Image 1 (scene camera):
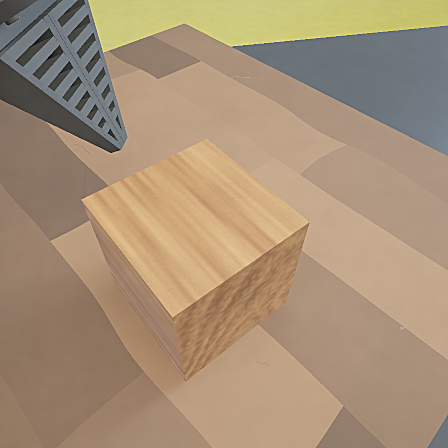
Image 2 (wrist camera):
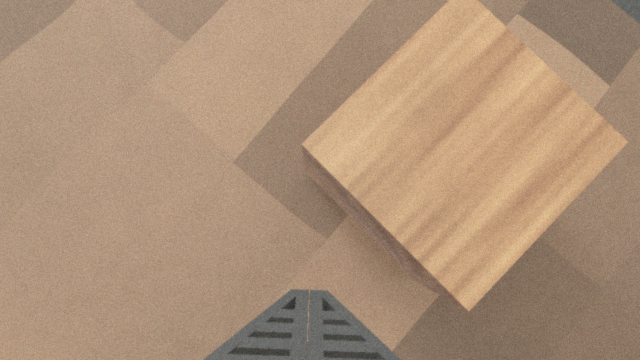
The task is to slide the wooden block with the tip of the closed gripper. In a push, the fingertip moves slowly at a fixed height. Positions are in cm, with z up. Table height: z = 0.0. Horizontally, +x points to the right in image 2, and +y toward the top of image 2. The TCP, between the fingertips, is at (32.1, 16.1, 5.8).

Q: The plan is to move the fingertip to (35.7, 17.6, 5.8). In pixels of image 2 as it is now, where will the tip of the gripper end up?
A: (438, 243)

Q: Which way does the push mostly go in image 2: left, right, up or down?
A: right

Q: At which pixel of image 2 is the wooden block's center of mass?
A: (433, 159)

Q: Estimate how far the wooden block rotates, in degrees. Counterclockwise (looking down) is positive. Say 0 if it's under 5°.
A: 15
